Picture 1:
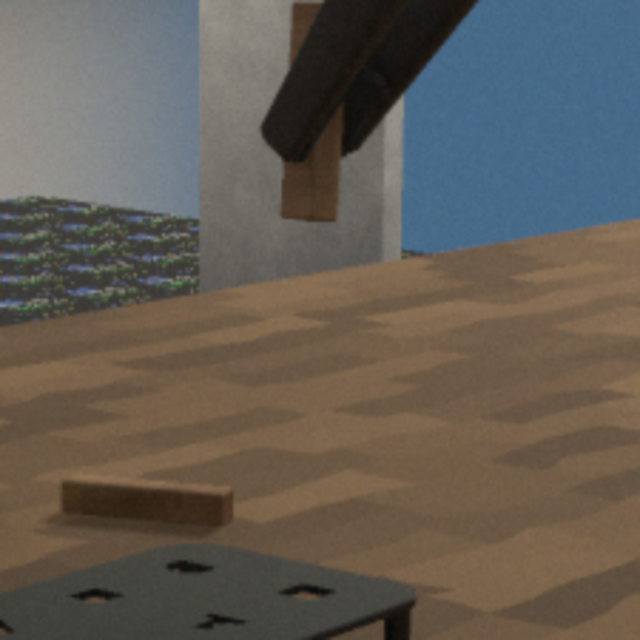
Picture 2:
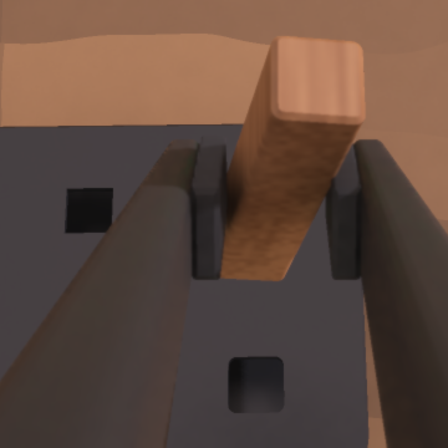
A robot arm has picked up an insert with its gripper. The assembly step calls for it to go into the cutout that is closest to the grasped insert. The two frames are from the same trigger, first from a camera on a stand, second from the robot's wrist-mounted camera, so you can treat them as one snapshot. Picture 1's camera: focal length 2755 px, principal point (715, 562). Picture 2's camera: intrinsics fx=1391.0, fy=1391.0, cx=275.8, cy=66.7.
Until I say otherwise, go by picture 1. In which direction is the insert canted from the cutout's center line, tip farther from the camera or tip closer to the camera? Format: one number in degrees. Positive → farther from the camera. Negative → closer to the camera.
-10
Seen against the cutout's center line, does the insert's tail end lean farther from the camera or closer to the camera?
Farther
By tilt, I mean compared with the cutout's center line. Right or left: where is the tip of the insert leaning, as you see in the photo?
left
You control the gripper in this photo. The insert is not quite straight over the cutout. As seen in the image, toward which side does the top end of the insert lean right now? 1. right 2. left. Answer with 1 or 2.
1
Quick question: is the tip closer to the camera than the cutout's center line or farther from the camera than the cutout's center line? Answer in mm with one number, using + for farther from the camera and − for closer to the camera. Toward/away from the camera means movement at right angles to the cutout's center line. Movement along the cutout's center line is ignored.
0.5
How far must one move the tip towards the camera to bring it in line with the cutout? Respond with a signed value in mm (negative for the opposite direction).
0.5
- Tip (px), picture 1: (308, 220)
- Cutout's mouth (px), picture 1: (307, 592)
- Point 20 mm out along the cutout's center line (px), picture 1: (308, 487)
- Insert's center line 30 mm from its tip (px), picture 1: (318, 51)
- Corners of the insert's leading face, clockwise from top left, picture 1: (281, 218), (311, 219), (335, 222), (305, 221)
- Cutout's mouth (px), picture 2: (255, 384)
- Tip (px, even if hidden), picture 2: (248, 246)
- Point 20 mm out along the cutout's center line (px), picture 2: (254, 355)
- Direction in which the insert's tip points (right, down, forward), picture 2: [-0.17, 0.47, 0.87]
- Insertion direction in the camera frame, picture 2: [0.00, 0.41, 0.91]
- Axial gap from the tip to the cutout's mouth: 69.0 mm
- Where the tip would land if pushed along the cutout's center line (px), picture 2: (256, 379)
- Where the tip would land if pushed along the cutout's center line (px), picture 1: (304, 591)
